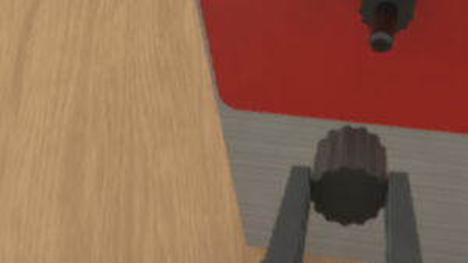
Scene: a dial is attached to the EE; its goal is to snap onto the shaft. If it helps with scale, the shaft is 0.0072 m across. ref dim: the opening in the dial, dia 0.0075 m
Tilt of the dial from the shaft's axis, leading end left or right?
Left

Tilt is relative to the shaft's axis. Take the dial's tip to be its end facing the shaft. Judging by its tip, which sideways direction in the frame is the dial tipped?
Left

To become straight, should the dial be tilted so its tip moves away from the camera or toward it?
It should be tilted so its tip moves toward the camera.

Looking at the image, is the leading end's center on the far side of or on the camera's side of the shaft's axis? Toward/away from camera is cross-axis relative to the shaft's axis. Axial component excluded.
Camera's side

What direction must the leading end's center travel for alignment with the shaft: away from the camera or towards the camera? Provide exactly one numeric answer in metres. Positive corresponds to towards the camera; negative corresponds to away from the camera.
-0.0010

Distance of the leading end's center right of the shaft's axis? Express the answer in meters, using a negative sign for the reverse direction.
-0.0023

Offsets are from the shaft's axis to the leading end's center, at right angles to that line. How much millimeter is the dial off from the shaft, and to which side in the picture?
2.3 mm to the left

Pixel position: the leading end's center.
(350,155)

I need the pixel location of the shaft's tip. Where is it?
(380,45)

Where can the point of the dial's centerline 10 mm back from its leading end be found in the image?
(349,180)

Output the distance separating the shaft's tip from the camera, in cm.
17.7 cm

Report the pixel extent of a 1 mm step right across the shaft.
3.5

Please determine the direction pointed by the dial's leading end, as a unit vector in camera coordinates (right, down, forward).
[0.07, -0.65, 0.76]

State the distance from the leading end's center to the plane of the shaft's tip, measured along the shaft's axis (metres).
0.0450

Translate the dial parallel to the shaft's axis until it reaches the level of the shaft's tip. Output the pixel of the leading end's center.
(372,41)

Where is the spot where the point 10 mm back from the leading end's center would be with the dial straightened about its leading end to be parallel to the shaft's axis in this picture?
(344,186)

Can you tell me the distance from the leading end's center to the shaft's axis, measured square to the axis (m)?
0.0025
